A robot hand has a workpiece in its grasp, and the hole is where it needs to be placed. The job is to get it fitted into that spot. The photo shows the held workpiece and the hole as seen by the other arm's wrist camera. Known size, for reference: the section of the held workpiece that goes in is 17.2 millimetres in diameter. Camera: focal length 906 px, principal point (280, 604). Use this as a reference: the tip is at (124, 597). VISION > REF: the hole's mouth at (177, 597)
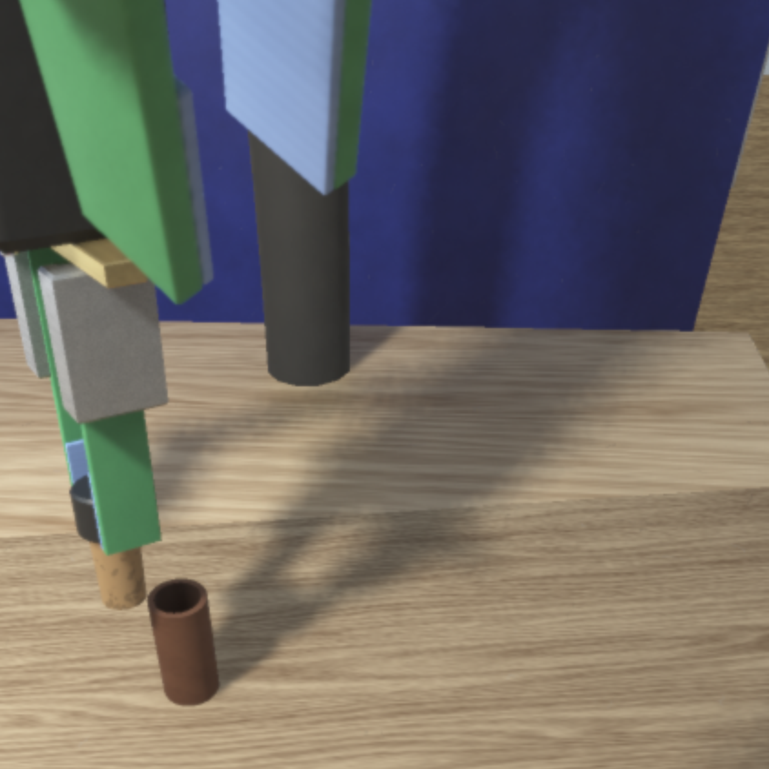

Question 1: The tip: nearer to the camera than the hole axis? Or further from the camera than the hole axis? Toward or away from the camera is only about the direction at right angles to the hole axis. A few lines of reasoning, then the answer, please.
Tip at (124, 597), hole at (177, 597)
Gap along the axis ≈ 7.9 mm
Pushed straight in, it lands at (127, 613)
Its miss has a component of 6.5 px nearer to the camera
Scale that way ≈ 1.74 px/mm
Offset = 6.5 / 1.74 = 3.7 mm
Final answer: nearer

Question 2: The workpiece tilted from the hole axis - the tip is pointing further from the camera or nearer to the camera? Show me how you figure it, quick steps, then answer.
Tip at (124, 597)
10 mm back along its center line: (120, 574)
If it were straight, that would be at (119, 576)
The difference has a component of 2.0 px further from the camera
At about 1.73 px/mm, that's 2.0 / 1.73 = 1.2 mm
Its back end leans asin(1.2 / 10) = 7° that way, so its tip points nearer to the camera
Final answer: nearer

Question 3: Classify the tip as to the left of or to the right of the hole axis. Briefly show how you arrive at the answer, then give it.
Tip at (124, 597), hole at (177, 597)
Gap along the axis ≈ 7.9 mm
Pushed straight in, it lands at (127, 613)
Its miss has a component of 51.3 px to the left
Scale that way ≈ 2.72 px/mm
Offset = 51.3 / 2.72 = 18.9 mm
Final answer: left

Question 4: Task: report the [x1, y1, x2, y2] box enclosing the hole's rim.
[153, 582, 200, 613]

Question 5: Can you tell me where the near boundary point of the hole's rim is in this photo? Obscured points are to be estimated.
(180, 613)

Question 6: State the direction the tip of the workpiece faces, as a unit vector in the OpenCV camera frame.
[0.04, 0.82, 0.56]

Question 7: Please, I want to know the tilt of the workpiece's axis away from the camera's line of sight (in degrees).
57

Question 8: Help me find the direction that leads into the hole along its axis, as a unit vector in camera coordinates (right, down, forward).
[0.05, 0.75, 0.66]

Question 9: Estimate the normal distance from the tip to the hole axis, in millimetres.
19.2
